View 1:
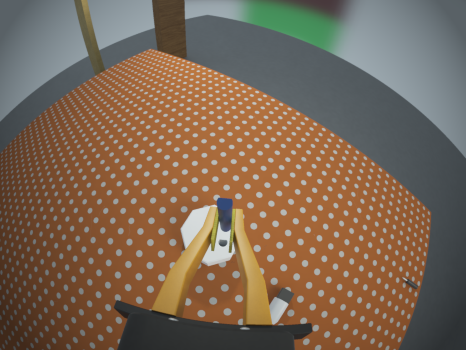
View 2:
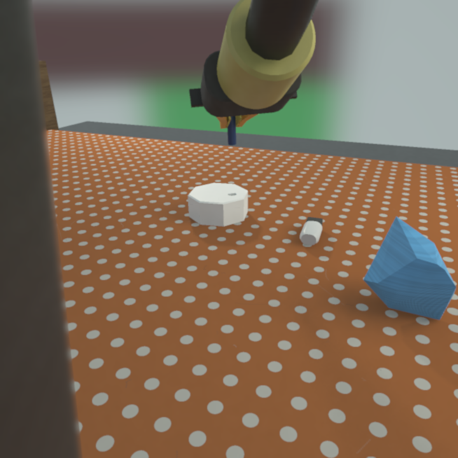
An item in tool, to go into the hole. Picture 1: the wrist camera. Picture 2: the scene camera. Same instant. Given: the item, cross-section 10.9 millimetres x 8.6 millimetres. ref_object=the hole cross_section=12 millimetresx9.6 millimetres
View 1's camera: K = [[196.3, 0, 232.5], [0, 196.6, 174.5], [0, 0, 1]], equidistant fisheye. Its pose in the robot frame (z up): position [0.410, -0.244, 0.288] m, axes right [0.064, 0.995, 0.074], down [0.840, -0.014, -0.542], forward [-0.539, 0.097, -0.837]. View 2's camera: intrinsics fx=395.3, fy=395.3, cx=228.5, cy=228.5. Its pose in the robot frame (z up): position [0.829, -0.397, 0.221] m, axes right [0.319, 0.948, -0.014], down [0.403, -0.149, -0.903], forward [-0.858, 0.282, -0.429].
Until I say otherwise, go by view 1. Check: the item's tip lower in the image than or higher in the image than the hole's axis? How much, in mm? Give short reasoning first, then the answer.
Tip at [225, 226], hole at [222, 242]
Gap along the axis ≈ 68.5 mm
Pushed straight in, it lands at [223, 242]
Its miss has a component of 0.1 px toward the bottom of the picture
Scale that way ≈ 0.73 px/mm
Offset = 0.1 / 0.73 = 0.1 mm
So: lower, 0.1 mm

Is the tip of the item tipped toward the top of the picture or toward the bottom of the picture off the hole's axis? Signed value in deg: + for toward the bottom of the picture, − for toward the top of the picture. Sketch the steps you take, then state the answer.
Tip at [225, 226]
50 mm back along its center line: [225, 211]
If it were straight, that would be at [228, 206]
The difference has a component of 4.4 px toward the bottom of the picture
At about 1.21 px/mm, that's 4.4 / 1.21 = 3.6 mm
Its top leans asin(3.6 / 50) = 4° that way, so its tip points toward the top of the picture
So: -4

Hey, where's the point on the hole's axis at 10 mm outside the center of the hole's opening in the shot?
[223, 240]

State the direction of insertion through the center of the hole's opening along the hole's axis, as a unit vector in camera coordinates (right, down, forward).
[-0.07, 0.54, 0.84]

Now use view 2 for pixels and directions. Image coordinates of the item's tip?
[232, 143]

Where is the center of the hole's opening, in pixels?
[231, 194]

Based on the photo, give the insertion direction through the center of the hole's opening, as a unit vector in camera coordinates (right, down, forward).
[0.01, 0.90, 0.43]

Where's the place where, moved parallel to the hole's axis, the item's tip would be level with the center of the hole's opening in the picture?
[232, 194]

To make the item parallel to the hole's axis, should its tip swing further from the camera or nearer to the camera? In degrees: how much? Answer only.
nearer, 5 degrees
